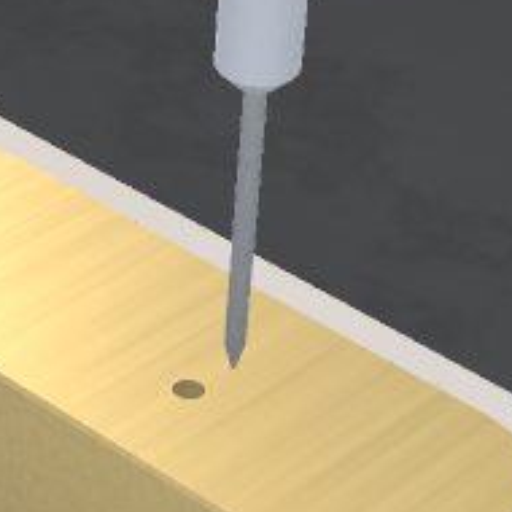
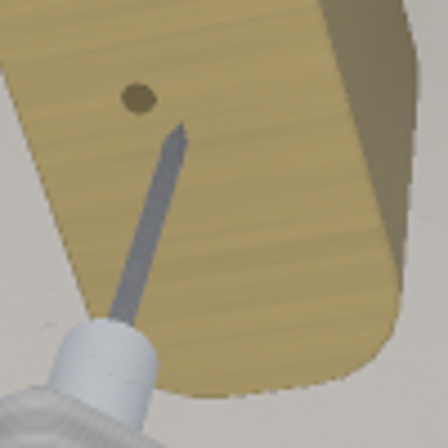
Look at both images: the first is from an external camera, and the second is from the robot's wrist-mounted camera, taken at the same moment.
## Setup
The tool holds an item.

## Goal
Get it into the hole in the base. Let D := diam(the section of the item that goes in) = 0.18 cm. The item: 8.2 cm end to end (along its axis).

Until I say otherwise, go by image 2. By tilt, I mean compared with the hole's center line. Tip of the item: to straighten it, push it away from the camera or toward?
Away
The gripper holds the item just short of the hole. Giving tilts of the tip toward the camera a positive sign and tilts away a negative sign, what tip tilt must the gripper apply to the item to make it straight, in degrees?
-2°
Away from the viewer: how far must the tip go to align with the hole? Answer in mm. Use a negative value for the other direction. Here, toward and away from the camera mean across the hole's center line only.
0
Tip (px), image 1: [232, 368]
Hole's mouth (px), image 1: [188, 389]
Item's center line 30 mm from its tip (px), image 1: [257, 62]
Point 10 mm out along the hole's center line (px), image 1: [195, 292]
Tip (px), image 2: [181, 124]
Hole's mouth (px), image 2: [138, 98]
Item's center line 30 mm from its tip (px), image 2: [108, 360]
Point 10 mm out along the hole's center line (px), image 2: [118, 164]
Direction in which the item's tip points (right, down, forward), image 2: [0.21, -0.47, 0.86]
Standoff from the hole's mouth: 2 mm
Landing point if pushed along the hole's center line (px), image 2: [184, 113]
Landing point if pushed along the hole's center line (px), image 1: [231, 384]
